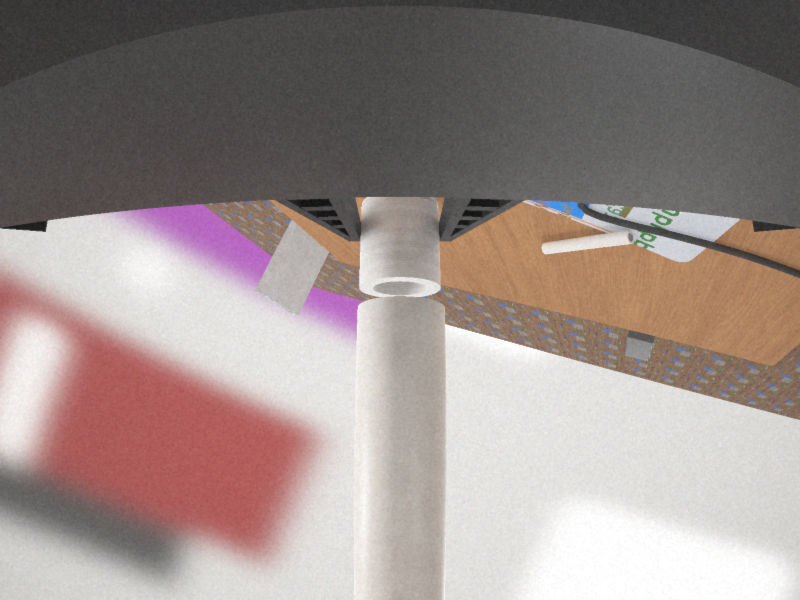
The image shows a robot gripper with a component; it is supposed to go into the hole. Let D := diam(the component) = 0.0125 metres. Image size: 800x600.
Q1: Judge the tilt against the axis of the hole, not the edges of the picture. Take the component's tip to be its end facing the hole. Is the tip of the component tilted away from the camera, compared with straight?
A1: Yes
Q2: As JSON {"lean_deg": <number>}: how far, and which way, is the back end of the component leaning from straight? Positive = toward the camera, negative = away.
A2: {"lean_deg": 3}
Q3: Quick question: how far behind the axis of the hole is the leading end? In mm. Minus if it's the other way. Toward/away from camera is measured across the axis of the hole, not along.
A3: -54.4
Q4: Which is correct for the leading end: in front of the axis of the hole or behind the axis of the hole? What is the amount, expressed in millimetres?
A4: In front, 54.4 mm
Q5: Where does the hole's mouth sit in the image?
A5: (399, 288)
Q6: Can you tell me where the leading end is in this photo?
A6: (401, 309)
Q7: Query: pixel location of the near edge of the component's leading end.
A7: (401, 296)
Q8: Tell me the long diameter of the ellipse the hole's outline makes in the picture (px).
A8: 54 px
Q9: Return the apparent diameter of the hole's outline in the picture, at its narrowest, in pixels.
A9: 14 px
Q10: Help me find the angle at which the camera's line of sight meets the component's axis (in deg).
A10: 74°
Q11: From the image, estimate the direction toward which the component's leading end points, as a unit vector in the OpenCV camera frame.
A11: [0.01, -0.96, 0.29]
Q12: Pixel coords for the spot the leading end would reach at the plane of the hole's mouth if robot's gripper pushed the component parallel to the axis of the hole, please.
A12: (401, 198)
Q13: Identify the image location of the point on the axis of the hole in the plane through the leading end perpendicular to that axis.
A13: (399, 352)
